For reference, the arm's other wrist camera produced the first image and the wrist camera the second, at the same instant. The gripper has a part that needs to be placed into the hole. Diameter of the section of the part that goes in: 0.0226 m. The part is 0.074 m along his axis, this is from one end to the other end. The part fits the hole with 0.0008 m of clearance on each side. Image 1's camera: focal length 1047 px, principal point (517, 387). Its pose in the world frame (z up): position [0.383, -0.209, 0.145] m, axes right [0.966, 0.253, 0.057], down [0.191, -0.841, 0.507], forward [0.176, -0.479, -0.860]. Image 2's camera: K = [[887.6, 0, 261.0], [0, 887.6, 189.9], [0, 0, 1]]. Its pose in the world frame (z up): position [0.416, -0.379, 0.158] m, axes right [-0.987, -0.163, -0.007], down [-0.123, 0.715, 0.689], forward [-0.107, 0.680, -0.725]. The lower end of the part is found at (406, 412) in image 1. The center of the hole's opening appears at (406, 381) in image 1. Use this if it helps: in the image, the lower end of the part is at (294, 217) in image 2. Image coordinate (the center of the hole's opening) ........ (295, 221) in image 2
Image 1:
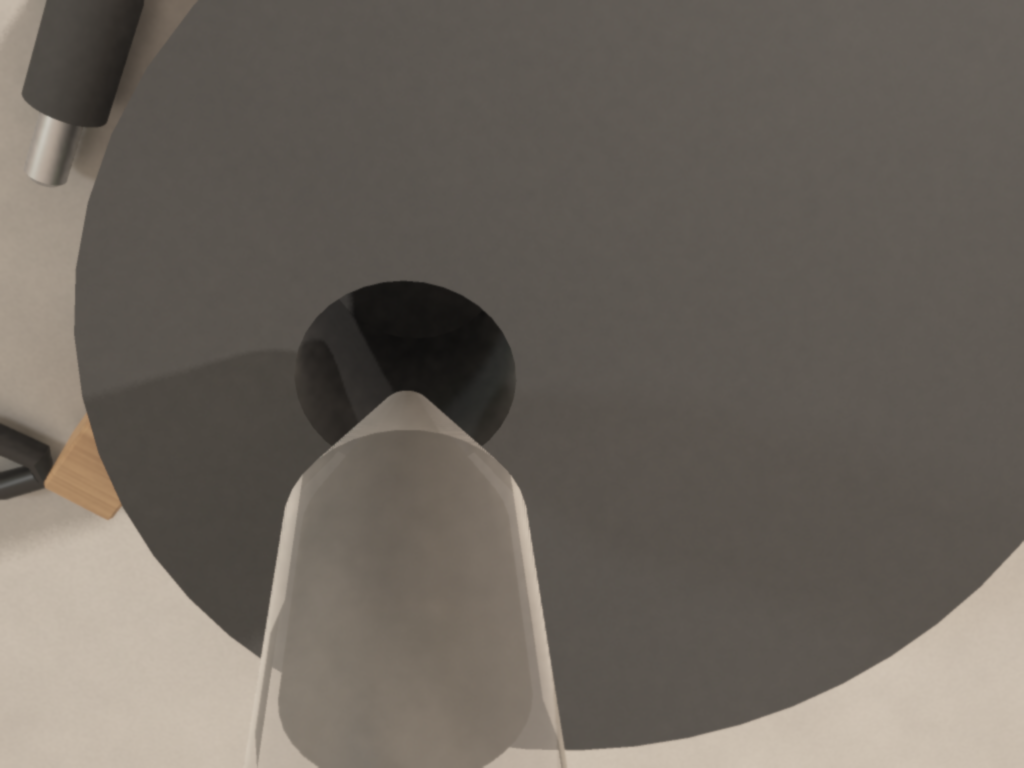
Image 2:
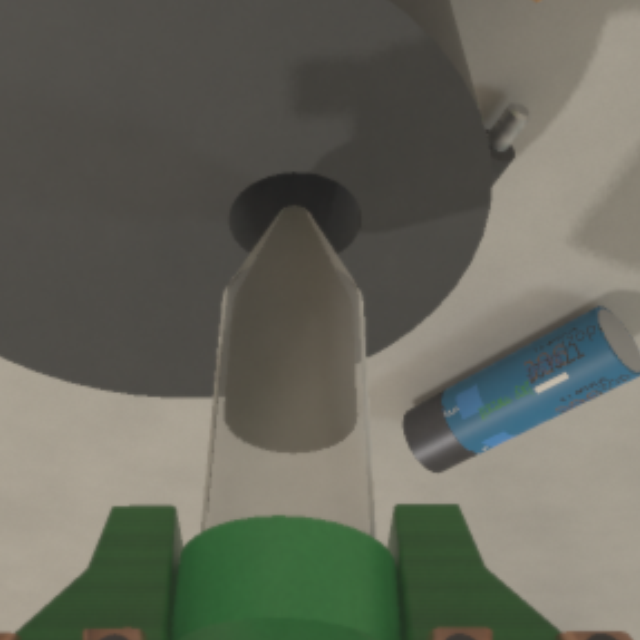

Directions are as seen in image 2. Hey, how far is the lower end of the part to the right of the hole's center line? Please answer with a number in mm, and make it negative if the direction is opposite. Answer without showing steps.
-0.1

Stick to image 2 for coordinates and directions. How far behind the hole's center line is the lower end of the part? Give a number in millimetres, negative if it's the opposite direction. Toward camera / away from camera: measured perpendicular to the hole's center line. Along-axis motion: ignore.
-2.9

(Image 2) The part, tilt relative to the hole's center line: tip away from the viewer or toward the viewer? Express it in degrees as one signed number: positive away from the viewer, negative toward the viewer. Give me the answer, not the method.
+1

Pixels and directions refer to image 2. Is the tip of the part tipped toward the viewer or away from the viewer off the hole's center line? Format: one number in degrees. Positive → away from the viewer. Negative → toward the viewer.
+1

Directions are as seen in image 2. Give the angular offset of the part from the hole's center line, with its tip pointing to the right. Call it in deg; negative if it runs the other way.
+2
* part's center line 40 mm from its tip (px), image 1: (406, 693)
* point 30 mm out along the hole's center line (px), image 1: (394, 558)
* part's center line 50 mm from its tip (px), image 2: (289, 473)
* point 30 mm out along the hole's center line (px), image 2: (299, 357)
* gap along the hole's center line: 1.8 mm
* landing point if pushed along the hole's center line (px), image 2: (294, 209)
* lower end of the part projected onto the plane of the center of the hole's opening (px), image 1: (407, 404)
